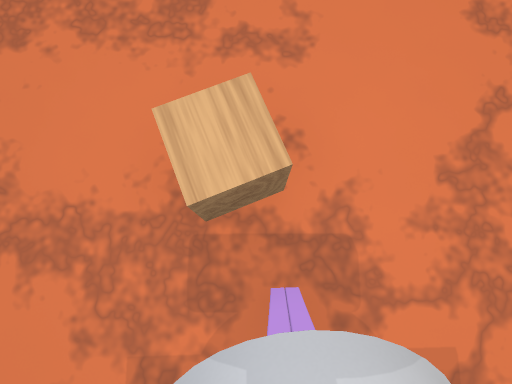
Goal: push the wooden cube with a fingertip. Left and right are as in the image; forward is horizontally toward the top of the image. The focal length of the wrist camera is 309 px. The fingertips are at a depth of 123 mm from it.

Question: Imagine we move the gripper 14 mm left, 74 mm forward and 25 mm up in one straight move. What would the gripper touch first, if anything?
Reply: The wooden cube

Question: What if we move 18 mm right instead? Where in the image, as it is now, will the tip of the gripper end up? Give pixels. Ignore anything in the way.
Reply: [331, 300]

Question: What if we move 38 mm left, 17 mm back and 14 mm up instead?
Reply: [178, 357]
